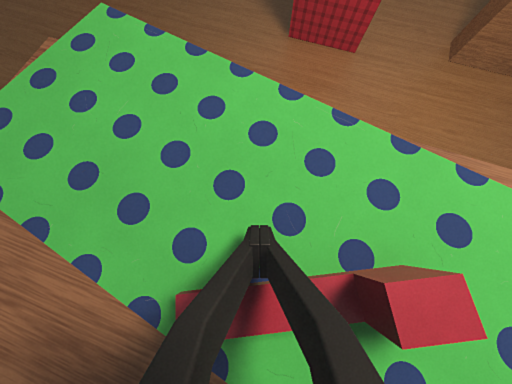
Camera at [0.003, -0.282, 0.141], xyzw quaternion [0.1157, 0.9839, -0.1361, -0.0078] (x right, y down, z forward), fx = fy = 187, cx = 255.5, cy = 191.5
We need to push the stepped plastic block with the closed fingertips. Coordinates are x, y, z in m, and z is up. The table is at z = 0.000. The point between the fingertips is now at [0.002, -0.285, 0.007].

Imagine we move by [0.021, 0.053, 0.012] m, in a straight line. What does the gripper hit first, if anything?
The stepped plastic block
